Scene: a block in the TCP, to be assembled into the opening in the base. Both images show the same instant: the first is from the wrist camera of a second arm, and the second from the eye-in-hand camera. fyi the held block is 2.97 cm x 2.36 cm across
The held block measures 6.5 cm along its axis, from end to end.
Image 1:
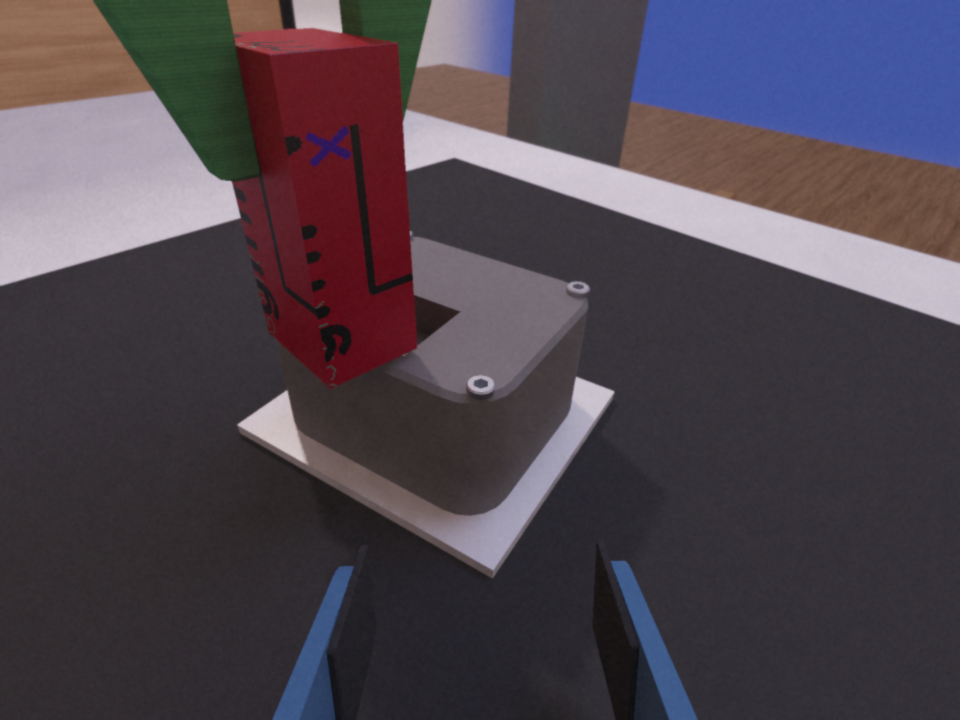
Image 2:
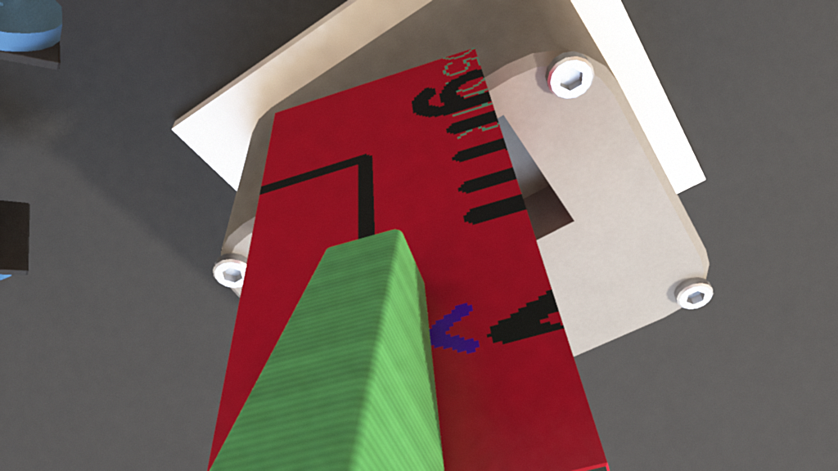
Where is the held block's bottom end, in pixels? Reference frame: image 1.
[341, 340]

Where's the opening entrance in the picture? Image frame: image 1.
[386, 314]

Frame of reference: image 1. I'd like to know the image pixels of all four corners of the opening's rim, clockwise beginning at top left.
[310, 317], [372, 279], [460, 311], [404, 356]

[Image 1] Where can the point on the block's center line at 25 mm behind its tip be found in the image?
[327, 246]

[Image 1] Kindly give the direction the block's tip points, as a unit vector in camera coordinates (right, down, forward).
[-0.01, 0.81, 0.59]

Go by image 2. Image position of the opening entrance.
[458, 216]

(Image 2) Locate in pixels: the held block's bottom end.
[399, 148]

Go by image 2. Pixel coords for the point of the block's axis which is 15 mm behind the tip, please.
[405, 207]

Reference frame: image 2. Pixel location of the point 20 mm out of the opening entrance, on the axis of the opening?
[471, 302]

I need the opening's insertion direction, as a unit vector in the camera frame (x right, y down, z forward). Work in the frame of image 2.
[-0.05, -0.64, 0.77]

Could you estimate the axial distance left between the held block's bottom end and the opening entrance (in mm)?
1.1

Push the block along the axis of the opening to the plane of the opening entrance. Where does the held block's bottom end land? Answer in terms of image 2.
[399, 144]

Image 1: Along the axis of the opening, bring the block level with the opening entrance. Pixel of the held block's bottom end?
[342, 344]

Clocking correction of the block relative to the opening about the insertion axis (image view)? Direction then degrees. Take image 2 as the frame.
CCW 16 deg

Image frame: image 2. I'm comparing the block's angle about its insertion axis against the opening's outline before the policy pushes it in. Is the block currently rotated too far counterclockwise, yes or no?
No.

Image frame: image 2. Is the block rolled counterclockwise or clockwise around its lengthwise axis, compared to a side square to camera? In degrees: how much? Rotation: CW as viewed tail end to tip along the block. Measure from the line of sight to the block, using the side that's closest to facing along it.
14° counterclockwise

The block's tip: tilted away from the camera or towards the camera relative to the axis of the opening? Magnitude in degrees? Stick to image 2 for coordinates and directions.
1° away

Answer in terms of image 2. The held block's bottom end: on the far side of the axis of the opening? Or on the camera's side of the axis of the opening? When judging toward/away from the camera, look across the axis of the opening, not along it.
Camera's side

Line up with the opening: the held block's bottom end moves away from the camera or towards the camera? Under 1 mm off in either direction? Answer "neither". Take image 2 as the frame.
Away

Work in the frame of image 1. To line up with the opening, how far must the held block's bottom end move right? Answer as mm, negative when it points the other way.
+11.9

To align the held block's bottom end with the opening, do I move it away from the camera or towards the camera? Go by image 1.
Away

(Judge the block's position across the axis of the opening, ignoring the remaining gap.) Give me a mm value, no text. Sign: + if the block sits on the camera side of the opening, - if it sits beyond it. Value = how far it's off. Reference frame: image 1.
12.3
